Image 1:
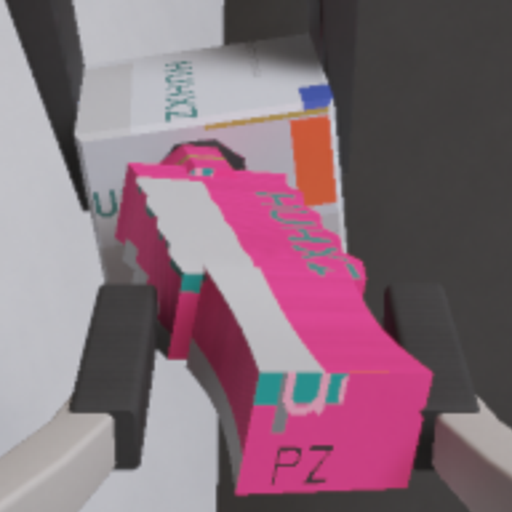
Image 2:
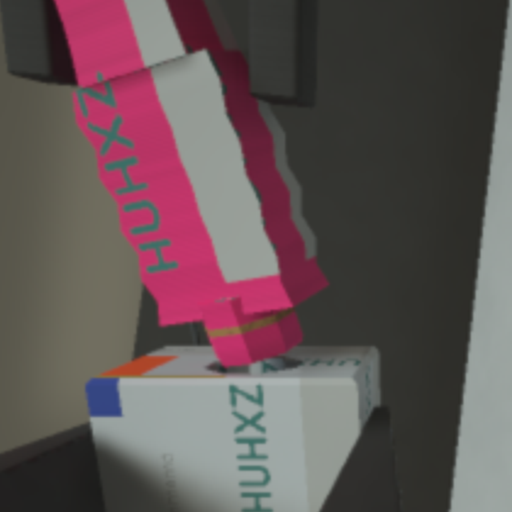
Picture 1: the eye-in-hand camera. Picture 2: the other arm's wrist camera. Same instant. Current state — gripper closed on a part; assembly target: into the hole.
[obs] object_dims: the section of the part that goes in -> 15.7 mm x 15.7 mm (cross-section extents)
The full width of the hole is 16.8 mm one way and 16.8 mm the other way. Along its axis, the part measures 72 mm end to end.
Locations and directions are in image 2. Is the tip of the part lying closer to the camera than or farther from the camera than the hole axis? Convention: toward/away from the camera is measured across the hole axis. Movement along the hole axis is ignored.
Closer
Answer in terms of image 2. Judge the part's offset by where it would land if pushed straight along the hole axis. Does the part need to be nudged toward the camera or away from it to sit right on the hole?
Away from it
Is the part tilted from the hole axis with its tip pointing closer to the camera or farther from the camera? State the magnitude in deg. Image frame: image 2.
4.4 degrees farther
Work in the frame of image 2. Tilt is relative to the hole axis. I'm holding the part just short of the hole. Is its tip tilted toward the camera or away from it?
Away from the camera.
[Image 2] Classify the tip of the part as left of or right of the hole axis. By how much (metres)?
0.001 m right
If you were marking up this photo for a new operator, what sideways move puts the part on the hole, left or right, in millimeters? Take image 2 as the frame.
Left, 1 mm
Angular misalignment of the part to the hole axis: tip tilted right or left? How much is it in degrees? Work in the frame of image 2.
13.9 degrees right
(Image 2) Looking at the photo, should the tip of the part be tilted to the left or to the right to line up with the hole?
To the left.
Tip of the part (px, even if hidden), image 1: (190, 185)
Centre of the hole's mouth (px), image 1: (200, 181)
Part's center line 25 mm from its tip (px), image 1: (226, 245)
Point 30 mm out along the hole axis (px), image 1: (209, 285)
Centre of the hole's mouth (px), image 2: (254, 364)
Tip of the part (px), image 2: (261, 350)
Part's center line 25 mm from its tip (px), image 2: (213, 215)
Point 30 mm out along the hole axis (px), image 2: (239, 199)
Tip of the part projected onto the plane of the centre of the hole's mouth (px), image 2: (262, 365)
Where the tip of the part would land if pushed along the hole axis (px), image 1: (190, 176)
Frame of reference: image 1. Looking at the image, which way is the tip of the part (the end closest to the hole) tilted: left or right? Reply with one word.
left
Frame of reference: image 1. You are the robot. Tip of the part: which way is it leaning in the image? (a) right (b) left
b
